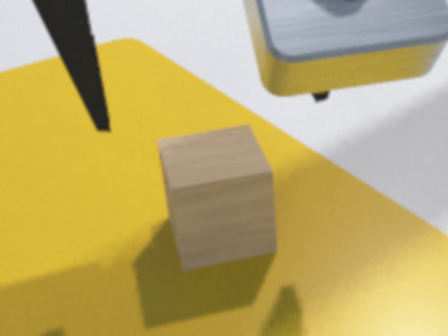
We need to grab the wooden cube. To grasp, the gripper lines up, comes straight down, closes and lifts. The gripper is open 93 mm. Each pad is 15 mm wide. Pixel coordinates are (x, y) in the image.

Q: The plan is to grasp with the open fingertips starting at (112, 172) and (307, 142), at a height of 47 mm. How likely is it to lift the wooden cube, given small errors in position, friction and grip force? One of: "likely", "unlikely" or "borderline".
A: borderline
